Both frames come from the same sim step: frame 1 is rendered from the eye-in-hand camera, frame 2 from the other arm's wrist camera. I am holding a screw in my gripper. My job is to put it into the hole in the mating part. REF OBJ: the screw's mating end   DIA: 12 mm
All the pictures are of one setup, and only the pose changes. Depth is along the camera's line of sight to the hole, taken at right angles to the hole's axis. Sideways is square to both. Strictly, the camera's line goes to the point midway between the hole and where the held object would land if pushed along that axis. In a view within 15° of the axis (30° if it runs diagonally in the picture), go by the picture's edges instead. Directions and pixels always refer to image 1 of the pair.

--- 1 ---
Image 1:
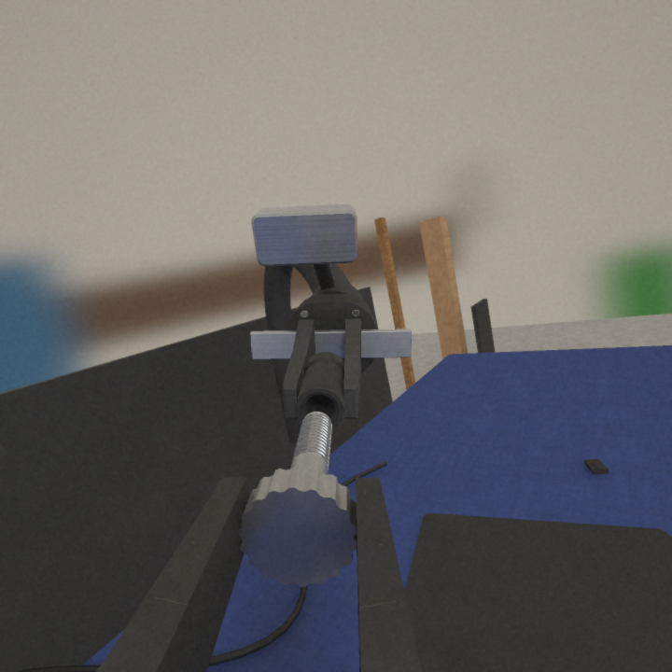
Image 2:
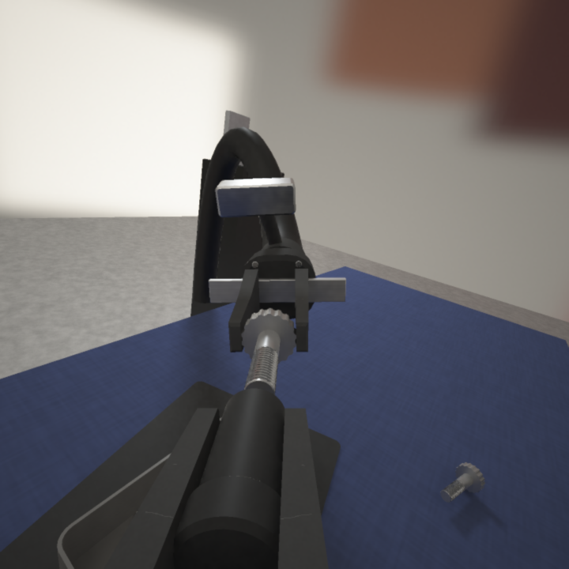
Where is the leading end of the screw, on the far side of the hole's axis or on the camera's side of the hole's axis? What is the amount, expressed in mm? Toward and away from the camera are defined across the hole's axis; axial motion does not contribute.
0.0 mm

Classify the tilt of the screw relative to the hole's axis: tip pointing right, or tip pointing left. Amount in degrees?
0°
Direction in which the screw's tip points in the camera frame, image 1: [0.03, -0.26, 0.96]
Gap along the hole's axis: 11.8 mm

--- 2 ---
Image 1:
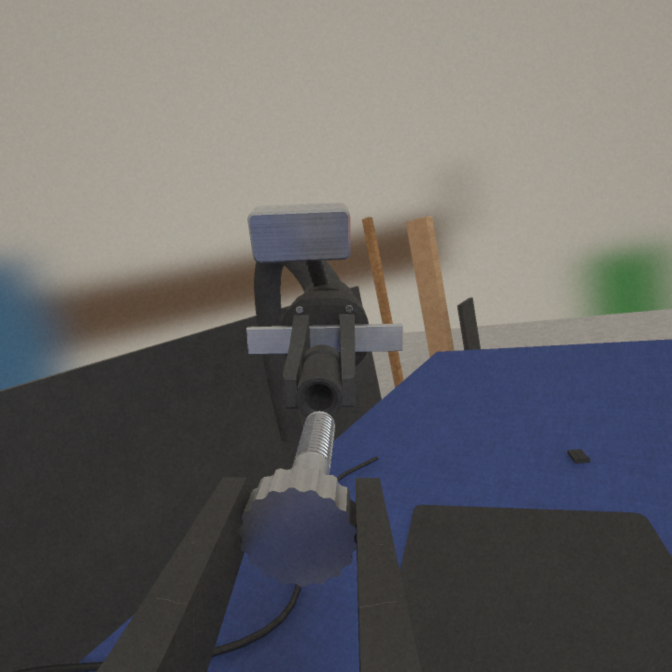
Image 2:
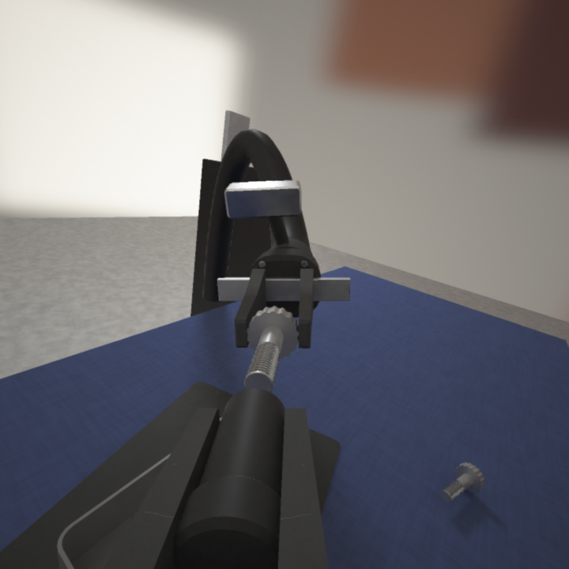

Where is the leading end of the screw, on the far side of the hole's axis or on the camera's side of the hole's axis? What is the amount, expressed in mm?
1.3 mm to the far side

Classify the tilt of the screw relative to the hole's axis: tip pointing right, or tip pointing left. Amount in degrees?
3° right
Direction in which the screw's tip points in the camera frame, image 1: [0.06, -0.26, 0.96]
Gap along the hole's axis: 19.8 mm

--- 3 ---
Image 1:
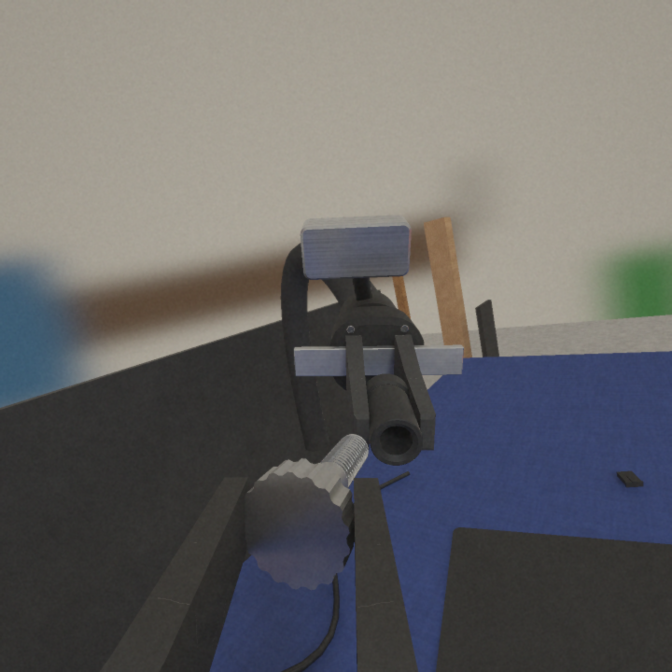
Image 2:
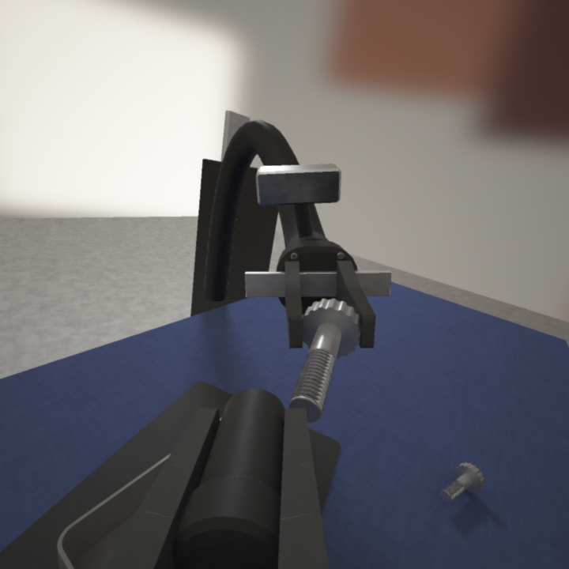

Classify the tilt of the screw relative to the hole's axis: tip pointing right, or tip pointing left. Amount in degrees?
15° right
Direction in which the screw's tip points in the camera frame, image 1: [0.31, -0.06, 0.95]
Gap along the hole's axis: 2.9 mm

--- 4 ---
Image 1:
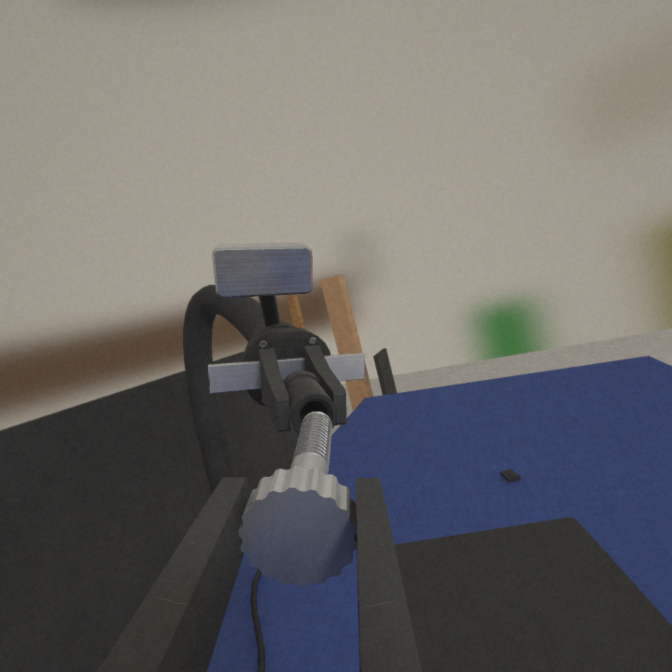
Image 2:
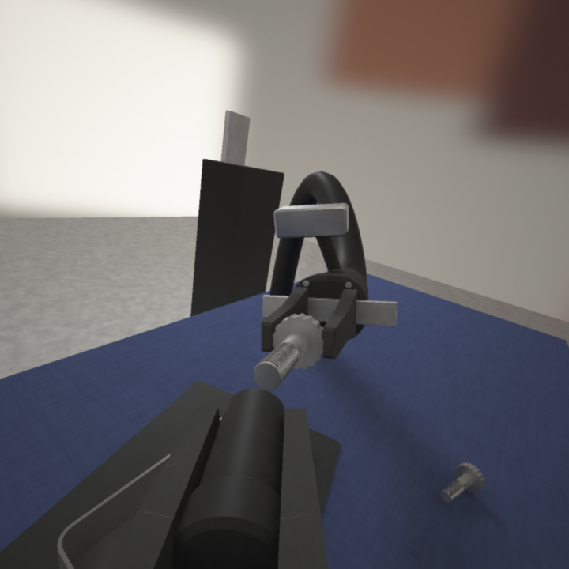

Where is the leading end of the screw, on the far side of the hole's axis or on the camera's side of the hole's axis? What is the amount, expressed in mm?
3.8 mm to the camera's side

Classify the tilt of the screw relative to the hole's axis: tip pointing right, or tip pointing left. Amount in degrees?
18° right
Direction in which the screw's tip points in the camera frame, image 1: [0.03, -0.26, 0.96]
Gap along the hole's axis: 18.5 mm

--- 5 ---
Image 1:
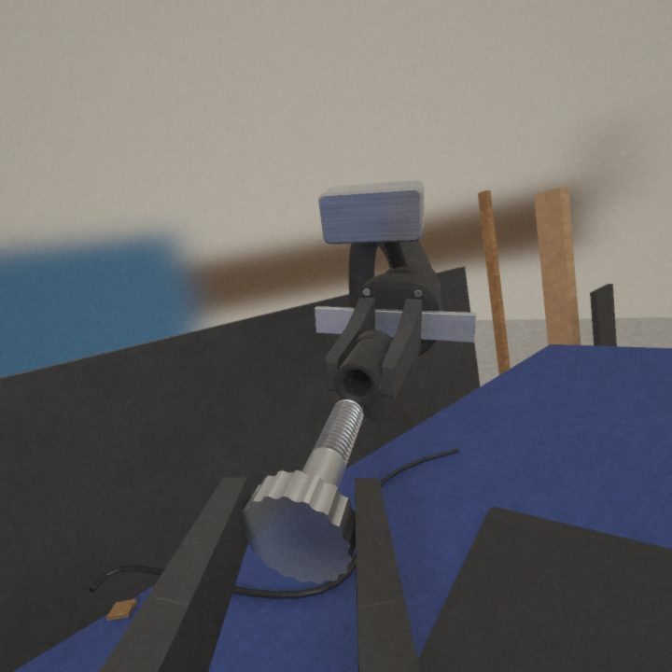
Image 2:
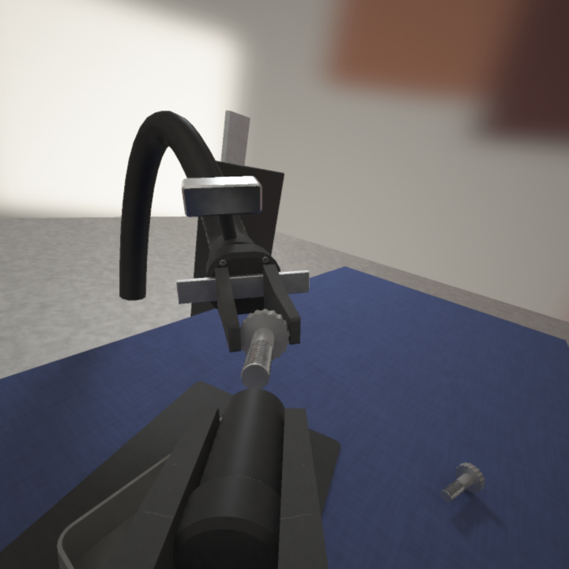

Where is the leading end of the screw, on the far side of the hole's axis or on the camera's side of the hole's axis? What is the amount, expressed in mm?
1.3 mm to the camera's side

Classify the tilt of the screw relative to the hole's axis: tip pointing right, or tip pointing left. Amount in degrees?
3° left
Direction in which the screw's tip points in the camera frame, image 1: [0.27, -0.38, 0.88]
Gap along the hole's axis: 23.1 mm

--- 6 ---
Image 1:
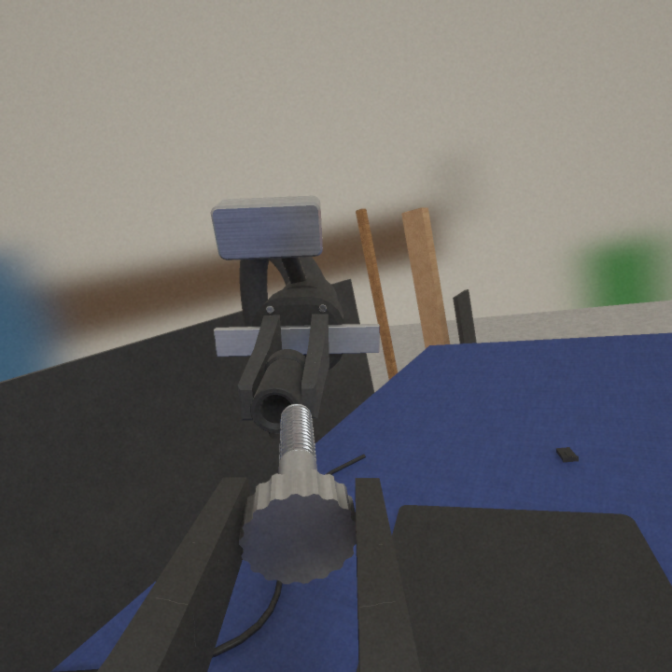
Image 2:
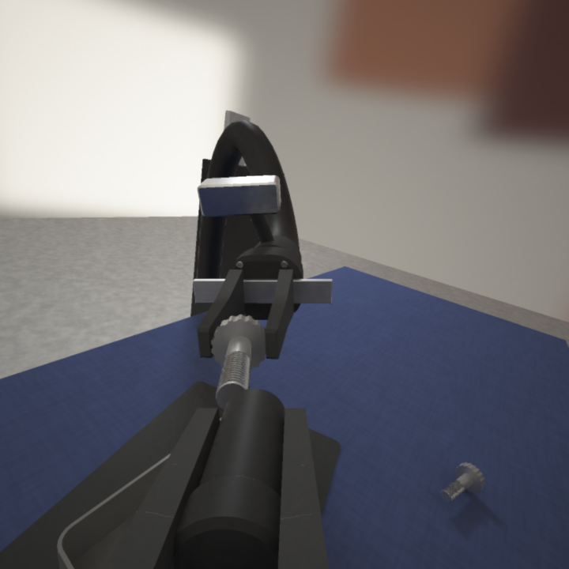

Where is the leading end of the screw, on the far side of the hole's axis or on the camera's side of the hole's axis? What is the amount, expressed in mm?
4.0 mm to the camera's side

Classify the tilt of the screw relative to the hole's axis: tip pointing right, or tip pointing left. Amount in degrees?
7° left
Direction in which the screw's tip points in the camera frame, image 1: [-0.12, -0.34, 0.93]
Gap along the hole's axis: 7.5 mm
